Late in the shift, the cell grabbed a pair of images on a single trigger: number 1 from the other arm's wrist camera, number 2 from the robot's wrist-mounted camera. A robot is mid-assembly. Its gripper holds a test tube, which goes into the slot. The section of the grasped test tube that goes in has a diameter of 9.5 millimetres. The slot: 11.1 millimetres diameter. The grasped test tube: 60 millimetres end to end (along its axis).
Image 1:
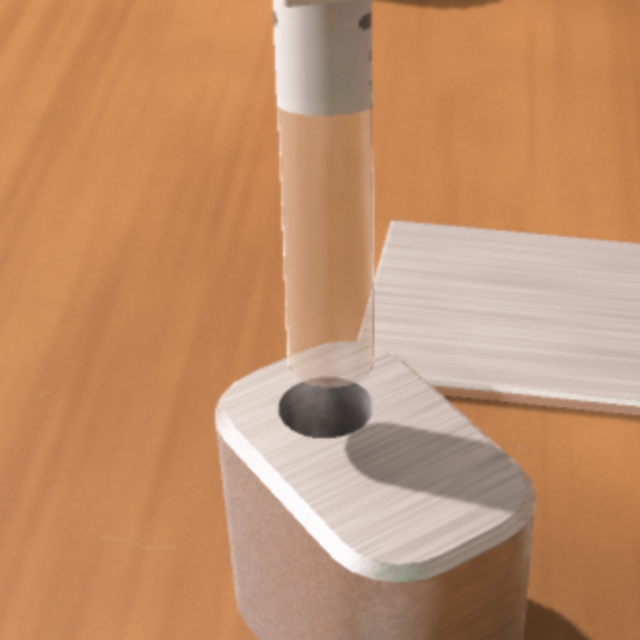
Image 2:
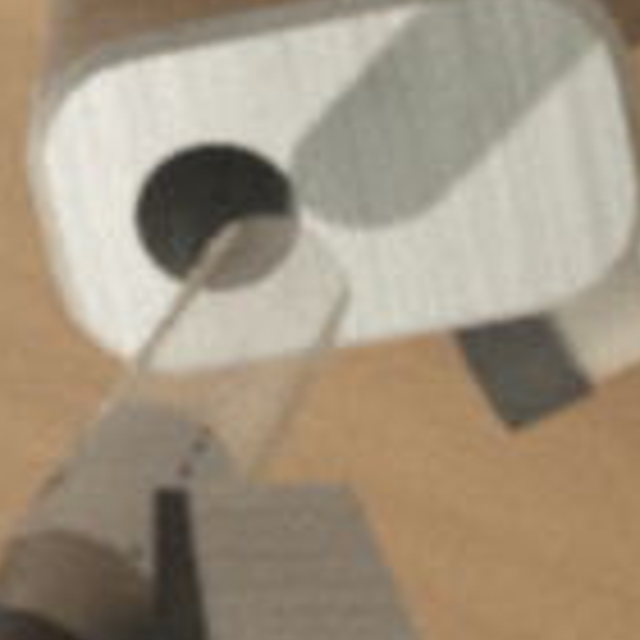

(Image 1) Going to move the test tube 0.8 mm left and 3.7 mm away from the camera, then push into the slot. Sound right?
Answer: No. Swing the test tube's rear end 15° towards the camera, pivoting on its tip. Then make that move, and slide it straight in.
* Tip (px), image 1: [331, 370]
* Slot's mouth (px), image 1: [325, 407]
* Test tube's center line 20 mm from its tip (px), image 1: [327, 194]
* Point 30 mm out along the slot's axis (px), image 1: [315, 182]
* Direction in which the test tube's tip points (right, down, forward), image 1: [-0.03, 0.88, 0.48]
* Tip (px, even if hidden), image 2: [277, 283]
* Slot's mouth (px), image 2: [216, 217]
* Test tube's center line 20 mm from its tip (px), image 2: [198, 414]
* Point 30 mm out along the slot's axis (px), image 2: [219, 464]
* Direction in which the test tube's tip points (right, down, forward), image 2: [0.34, -0.21, 0.92]
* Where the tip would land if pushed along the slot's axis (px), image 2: [274, 223]
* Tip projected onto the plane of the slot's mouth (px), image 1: [333, 427]

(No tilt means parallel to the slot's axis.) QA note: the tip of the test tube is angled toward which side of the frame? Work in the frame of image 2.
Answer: Right
